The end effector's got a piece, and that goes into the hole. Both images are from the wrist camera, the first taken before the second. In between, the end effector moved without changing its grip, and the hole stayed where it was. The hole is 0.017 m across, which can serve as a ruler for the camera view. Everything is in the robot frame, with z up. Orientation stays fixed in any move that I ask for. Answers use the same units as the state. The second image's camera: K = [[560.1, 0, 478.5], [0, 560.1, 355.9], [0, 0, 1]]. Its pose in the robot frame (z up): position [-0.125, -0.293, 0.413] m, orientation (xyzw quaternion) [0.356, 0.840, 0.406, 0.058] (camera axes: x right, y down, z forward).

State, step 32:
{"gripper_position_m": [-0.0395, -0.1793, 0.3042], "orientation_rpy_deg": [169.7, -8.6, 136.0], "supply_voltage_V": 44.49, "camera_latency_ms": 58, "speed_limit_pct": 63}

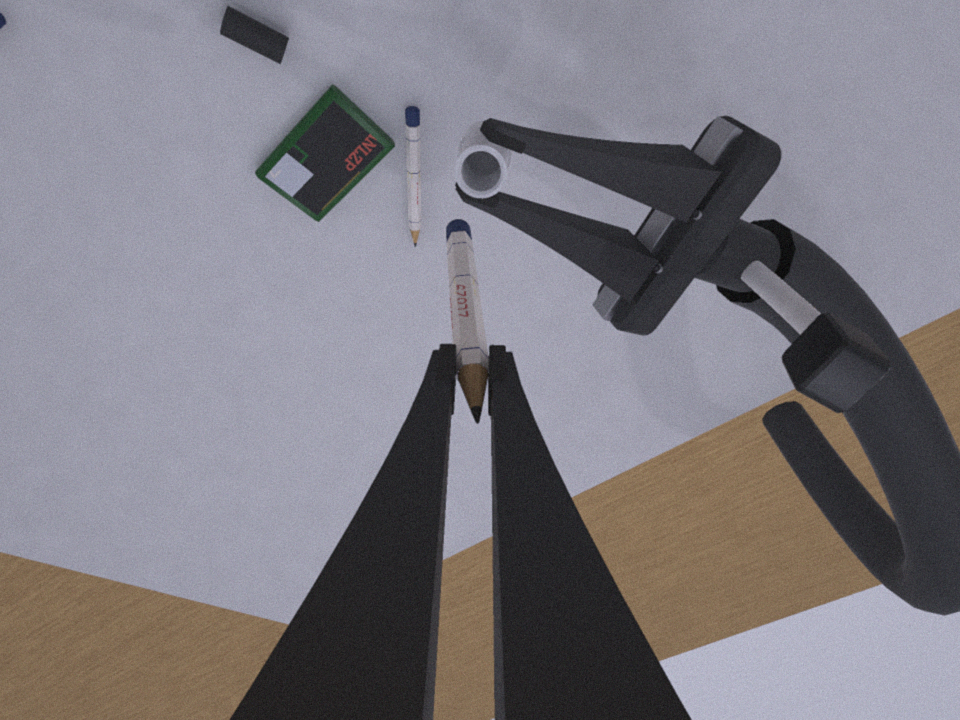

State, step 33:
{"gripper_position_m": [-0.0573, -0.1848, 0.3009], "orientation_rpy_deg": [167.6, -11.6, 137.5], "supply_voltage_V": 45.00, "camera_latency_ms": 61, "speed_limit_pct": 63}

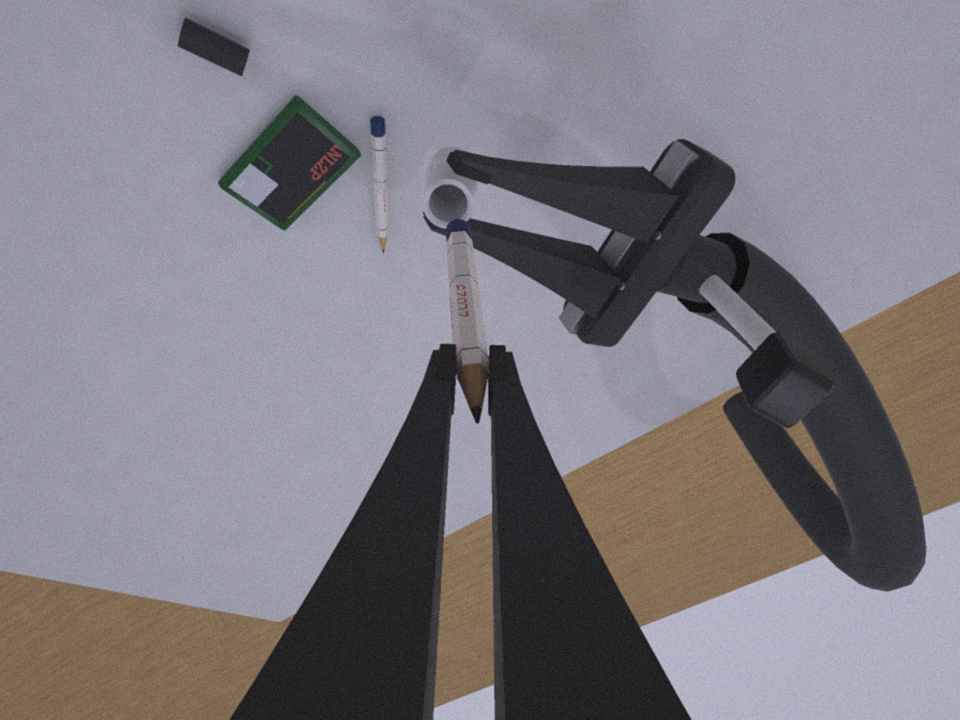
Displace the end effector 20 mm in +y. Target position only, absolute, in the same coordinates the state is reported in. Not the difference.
[-0.0573, -0.1648, 0.3009]
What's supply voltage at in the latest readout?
45.00 V
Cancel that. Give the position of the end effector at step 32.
[-0.0395, -0.1793, 0.3042]
